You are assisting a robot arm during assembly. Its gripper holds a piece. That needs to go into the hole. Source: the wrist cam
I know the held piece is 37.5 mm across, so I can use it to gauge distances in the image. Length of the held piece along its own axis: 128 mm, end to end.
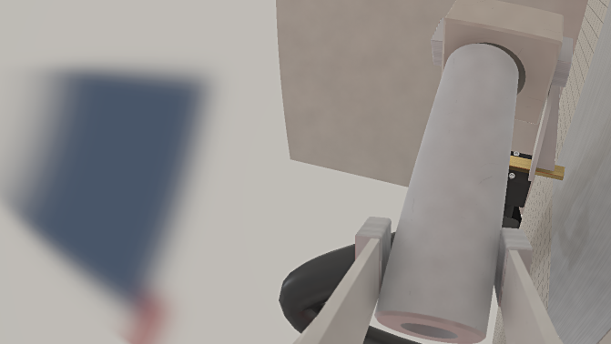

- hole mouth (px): (488, 74)
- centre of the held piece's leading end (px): (481, 73)
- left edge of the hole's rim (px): (453, 62)
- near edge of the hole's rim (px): (499, 44)
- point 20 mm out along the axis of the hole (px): (481, 97)
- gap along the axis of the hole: 1.9 mm
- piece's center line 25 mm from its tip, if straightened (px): (471, 103)
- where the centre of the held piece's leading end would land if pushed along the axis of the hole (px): (482, 71)

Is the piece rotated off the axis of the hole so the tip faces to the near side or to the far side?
near side

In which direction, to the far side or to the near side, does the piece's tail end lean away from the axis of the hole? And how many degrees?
2.9° to the far side

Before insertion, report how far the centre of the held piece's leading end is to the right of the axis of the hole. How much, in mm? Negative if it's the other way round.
-3.6

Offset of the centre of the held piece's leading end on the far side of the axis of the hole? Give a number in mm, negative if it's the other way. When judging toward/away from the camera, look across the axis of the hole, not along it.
-0.3
